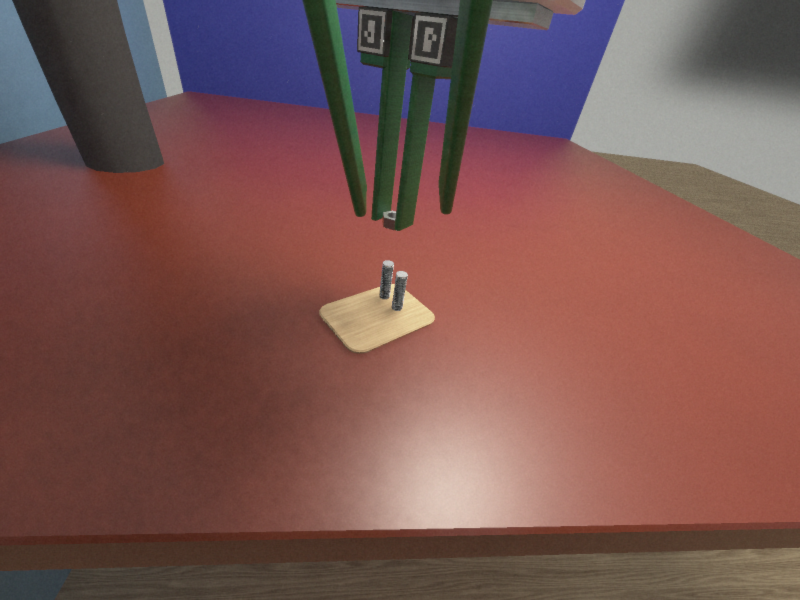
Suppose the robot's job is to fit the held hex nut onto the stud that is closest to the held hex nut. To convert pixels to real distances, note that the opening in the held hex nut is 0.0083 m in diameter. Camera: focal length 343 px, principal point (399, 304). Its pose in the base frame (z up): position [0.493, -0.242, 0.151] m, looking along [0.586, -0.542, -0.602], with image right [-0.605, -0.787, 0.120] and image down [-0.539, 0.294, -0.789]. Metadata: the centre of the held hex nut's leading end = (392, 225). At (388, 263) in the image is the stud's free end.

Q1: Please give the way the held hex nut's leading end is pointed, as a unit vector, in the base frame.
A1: [0.00, 0.00, -1.00]

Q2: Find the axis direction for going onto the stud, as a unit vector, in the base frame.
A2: [0.00, 0.00, -1.00]

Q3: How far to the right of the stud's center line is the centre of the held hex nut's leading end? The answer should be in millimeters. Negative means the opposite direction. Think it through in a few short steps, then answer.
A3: Leading end at (392, 225), stud at (388, 263)
Gap along the axis ≈ 27.5 mm
Pushed straight on, it lands at (388, 263)
Its miss has a component of 0.0 px to the right
Scale that way ≈ 1.47 px/mm
Offset = 0.0 / 1.47 = 0.0 mm
Final answer: 0.0
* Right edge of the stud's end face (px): (393, 263)
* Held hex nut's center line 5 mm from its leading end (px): (393, 218)
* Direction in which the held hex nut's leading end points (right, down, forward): [-0.12, 0.79, 0.60]
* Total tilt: 0 degrees
